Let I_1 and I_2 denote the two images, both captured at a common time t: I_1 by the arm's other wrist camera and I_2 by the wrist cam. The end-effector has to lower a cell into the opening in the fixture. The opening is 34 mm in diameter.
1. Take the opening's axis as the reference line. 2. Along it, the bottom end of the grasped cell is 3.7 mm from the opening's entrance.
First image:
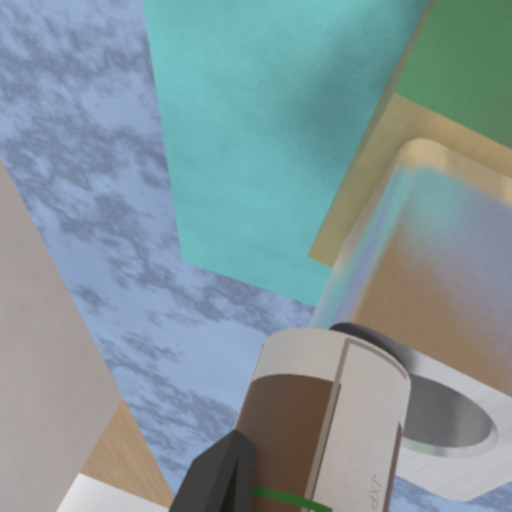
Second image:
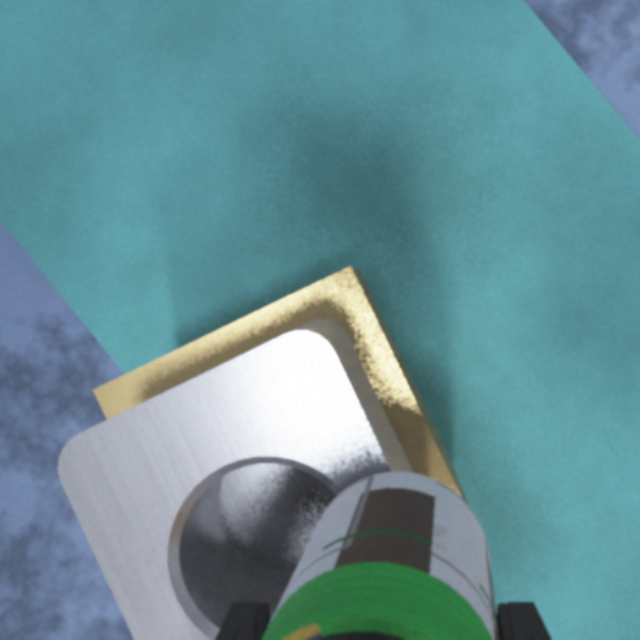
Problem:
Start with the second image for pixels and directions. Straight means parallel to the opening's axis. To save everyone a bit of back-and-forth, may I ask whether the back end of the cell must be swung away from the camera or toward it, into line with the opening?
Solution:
Toward
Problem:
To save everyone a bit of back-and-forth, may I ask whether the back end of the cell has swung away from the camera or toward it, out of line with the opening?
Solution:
Away
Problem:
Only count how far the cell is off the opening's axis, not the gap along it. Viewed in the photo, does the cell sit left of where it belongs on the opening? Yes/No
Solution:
No
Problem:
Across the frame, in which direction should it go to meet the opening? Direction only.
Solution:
left
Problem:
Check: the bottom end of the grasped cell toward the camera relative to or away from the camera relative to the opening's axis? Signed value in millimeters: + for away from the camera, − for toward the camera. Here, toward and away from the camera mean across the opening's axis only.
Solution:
-5.1
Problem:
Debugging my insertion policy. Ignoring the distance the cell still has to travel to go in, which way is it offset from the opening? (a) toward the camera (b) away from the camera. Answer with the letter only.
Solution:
a
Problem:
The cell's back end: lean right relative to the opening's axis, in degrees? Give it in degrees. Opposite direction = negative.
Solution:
-4
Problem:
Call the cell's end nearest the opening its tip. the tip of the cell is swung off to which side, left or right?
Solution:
right
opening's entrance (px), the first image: (414, 416)
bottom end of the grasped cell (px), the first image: (334, 369)
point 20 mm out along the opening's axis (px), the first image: (391, 500)
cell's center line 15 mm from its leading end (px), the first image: (317, 435)
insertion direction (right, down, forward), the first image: [0.35, -0.71, 0.61]
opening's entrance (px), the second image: (266, 555)
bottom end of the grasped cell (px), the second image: (399, 559)
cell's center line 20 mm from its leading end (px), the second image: (391, 606)
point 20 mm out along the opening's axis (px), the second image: (249, 595)
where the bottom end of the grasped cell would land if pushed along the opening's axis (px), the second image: (399, 553)
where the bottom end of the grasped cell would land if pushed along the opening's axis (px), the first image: (339, 354)
